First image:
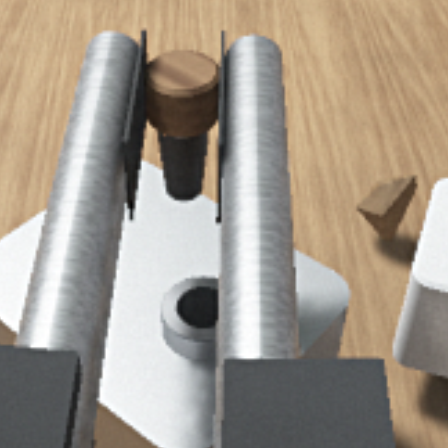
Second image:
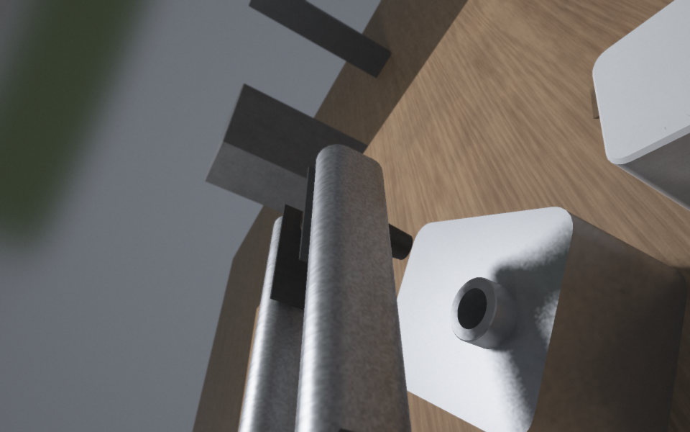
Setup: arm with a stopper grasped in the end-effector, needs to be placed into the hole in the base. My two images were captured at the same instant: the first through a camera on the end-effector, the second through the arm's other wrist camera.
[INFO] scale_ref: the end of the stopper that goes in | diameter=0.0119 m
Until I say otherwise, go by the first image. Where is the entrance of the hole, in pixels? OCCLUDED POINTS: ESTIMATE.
(203,307)

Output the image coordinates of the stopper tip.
(184,188)

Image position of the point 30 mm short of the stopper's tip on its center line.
(182,88)

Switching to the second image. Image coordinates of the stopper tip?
(404,247)

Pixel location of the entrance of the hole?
(471,308)

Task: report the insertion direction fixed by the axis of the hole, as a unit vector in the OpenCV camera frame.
[0.87, 0.37, 0.34]

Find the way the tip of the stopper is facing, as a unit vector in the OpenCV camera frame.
[0.87, 0.37, 0.34]

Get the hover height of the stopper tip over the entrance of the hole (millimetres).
18.3 mm

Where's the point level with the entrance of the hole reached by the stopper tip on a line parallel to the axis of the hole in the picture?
(447,265)

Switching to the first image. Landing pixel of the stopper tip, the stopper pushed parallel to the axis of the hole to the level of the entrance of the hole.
(184,240)

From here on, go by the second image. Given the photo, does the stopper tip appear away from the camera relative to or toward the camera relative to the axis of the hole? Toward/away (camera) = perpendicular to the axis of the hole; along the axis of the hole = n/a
Away

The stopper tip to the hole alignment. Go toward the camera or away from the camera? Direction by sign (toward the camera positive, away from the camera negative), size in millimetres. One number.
19.9

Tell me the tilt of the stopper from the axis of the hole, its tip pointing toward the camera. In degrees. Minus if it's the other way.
0

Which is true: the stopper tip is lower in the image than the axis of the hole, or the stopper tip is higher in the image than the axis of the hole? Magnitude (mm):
Higher, 10.0 mm

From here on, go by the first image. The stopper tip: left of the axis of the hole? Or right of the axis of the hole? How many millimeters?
Left, 4.3 mm

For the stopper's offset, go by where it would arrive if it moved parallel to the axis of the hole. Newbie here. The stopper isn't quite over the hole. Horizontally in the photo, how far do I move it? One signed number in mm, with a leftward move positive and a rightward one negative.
-4.3 mm
